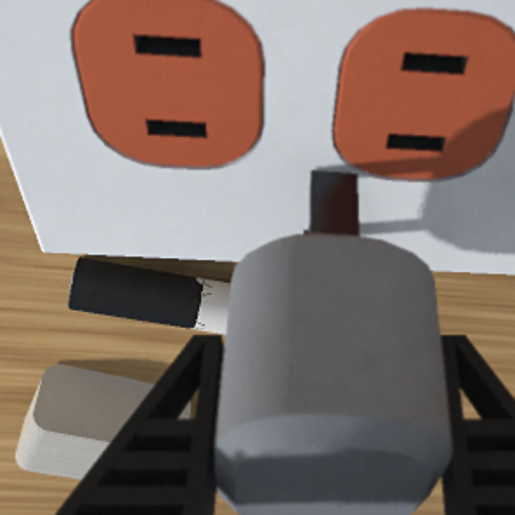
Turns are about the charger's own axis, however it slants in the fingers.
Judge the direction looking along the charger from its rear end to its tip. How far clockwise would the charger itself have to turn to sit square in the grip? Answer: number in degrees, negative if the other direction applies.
-6
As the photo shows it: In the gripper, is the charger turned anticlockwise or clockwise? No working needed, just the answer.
clockwise
